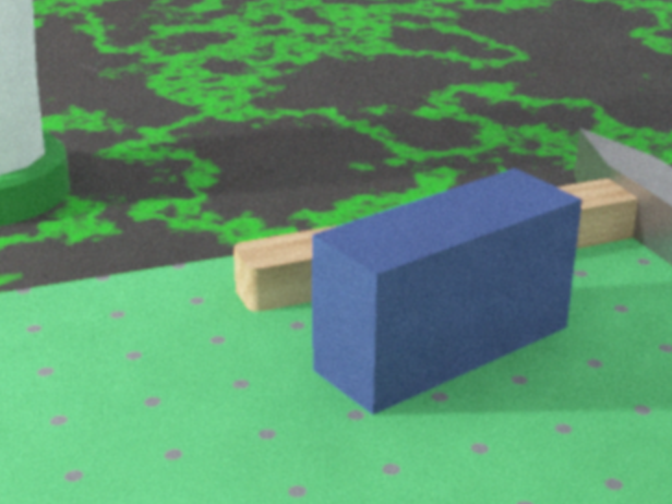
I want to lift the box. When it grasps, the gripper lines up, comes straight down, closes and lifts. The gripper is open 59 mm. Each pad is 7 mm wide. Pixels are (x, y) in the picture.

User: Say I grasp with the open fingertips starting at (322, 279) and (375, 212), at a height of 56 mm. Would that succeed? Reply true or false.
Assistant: false
